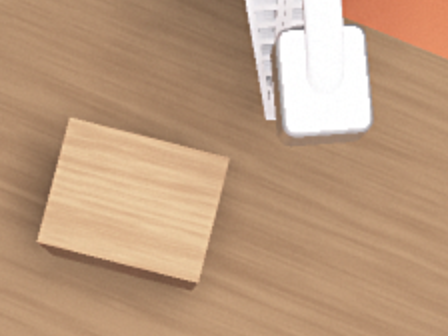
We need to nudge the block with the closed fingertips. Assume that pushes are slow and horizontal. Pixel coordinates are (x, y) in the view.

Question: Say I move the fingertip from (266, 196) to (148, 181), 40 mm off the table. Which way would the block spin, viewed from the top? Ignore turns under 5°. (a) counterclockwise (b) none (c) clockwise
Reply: a
